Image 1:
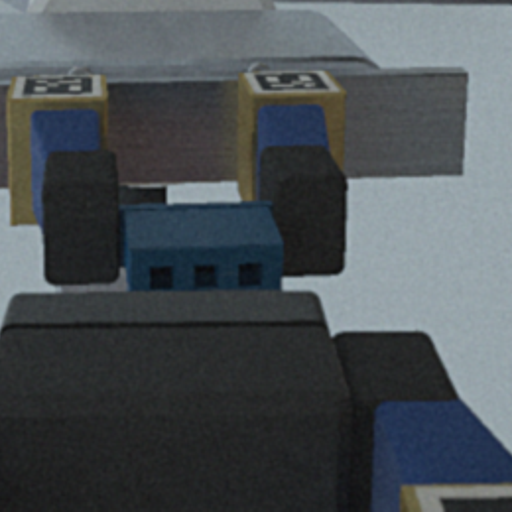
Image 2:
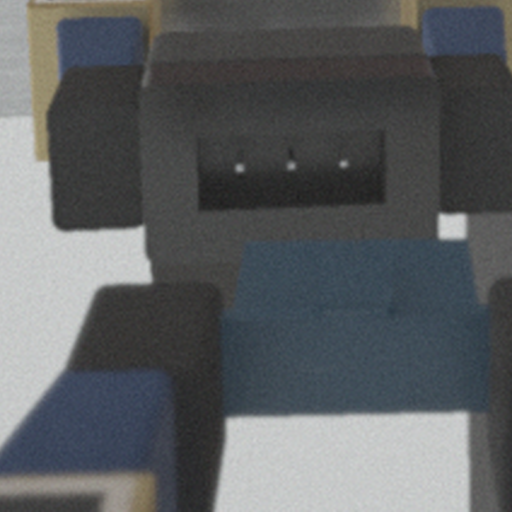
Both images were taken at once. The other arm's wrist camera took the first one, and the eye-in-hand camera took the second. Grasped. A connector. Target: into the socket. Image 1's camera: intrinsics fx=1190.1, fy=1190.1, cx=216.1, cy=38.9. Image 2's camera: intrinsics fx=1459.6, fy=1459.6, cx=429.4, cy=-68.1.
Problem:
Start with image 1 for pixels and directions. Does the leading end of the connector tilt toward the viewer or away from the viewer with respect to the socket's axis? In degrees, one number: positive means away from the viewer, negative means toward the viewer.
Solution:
0.7
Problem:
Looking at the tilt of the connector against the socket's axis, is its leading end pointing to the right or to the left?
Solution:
right
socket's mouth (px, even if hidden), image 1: (165, 383)
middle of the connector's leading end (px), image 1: (206, 276)
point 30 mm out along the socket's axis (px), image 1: (166, 276)
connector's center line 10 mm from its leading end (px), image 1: (199, 248)
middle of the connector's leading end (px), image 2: (357, 280)
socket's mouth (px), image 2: (292, 170)
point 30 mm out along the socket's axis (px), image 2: (300, 282)
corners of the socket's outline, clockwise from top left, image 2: (196, 136), (385, 129), (386, 203), (198, 212)
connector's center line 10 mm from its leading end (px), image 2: (356, 329)
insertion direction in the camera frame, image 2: [-0.12, -0.20, 0.97]
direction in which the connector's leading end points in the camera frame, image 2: [-0.05, -0.21, 0.98]
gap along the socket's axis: 30 mm
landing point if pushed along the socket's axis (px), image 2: (339, 169)
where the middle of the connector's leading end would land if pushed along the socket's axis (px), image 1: (214, 381)
